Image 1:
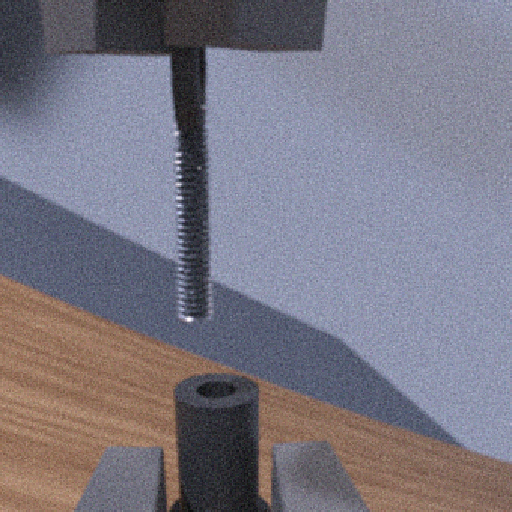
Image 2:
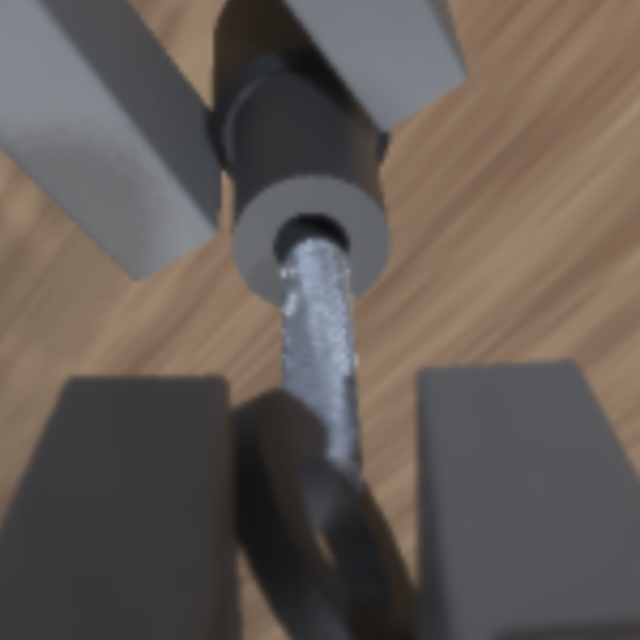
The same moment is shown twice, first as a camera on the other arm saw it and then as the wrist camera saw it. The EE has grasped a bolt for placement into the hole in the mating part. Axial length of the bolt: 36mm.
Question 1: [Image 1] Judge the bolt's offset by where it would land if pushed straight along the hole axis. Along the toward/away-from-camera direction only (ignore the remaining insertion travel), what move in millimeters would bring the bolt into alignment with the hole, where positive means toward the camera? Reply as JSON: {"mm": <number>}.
{"mm": -3.5}

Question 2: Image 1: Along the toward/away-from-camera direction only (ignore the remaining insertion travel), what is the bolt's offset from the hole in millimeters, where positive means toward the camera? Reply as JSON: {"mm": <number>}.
{"mm": 3.5}

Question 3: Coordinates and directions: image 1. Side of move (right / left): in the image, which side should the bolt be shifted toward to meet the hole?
Right

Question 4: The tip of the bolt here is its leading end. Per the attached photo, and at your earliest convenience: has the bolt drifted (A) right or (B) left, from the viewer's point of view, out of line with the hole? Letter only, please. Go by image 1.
B

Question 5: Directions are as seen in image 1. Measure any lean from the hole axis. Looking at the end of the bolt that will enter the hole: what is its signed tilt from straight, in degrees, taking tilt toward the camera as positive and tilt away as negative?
-2°

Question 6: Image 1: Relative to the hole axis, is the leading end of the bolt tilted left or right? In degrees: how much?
1° left

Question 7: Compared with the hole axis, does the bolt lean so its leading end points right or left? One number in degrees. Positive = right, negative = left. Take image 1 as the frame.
-1
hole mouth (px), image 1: (216, 389)
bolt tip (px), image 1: (194, 316)
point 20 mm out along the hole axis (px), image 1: (212, 224)
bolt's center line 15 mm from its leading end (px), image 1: (192, 180)
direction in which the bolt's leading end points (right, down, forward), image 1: [0.01, 0.99, 0.16]
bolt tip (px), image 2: (315, 268)
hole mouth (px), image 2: (311, 245)
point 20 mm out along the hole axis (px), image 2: (326, 414)
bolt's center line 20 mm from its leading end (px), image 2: (321, 453)
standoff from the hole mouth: 10.4 mm
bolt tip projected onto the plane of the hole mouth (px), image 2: (308, 189)
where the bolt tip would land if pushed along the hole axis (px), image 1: (197, 402)
